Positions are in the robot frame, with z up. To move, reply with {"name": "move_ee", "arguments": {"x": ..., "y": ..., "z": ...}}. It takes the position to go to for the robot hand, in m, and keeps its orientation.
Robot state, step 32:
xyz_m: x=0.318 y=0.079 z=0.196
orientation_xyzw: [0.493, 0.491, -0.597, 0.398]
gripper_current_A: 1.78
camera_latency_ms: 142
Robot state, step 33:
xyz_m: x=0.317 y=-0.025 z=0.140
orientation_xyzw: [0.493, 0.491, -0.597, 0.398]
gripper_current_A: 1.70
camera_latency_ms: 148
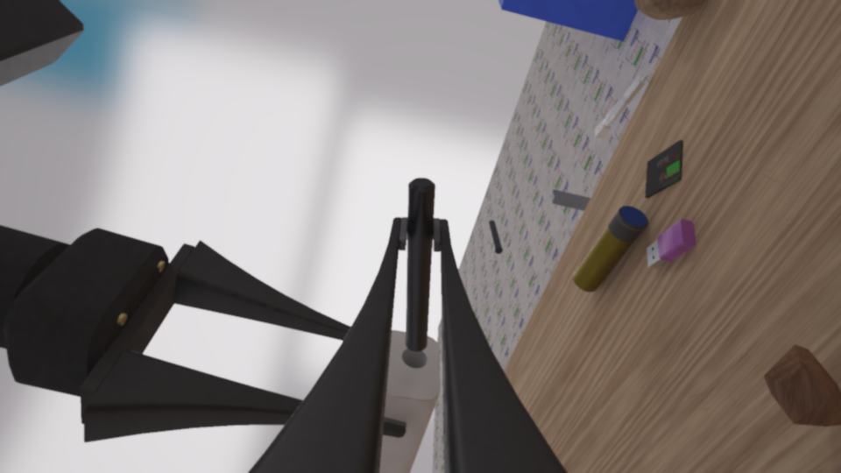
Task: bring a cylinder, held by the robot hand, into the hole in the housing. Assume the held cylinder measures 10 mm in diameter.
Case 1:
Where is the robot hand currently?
x=0.317 y=-0.025 z=0.140

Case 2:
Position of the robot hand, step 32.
x=0.318 y=0.079 z=0.196
